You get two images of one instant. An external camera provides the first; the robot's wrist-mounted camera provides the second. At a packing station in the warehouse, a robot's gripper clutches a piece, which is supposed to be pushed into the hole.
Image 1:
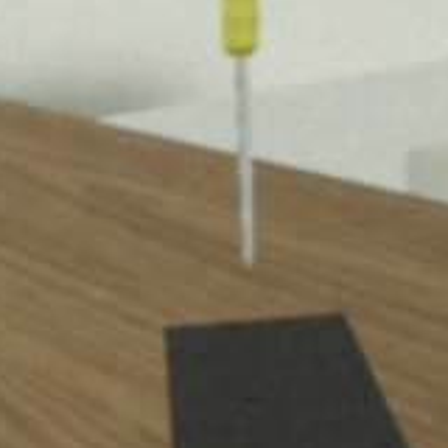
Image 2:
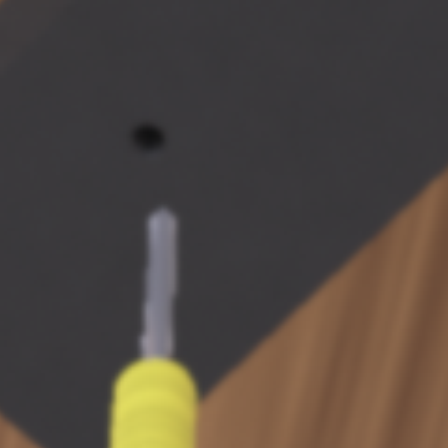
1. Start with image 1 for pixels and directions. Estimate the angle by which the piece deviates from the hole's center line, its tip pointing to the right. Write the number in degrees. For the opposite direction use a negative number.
-1
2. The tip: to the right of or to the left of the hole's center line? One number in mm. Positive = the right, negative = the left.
1
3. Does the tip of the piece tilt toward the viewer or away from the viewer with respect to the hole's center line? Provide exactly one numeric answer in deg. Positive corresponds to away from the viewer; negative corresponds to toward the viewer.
-5
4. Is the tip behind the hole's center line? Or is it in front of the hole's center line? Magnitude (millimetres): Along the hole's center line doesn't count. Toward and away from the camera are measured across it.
Behind, 5 mm
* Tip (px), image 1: [248, 273]
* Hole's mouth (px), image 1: [253, 398]
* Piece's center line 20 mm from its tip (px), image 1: [244, 160]
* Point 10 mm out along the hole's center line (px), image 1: [250, 347]
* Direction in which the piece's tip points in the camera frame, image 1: [0.03, 0.92, 0.40]
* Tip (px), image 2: [163, 209]
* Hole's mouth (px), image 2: [148, 140]
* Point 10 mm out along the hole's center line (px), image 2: [138, 180]
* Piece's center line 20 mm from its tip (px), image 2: [159, 298]
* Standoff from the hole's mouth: 22 mm
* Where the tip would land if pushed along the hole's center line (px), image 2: [184, 115]
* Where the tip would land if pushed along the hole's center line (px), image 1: [255, 388]
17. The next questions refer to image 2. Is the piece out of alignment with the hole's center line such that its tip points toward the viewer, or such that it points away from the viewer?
Away
